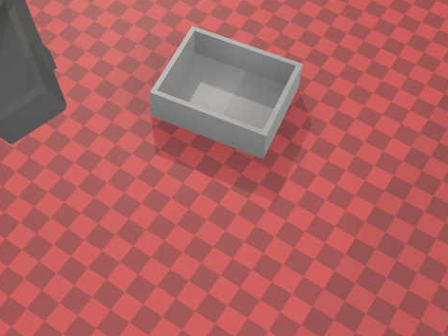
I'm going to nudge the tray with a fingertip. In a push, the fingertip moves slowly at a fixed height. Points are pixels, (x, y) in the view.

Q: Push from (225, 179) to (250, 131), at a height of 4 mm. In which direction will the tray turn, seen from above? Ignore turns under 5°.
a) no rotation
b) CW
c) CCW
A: c
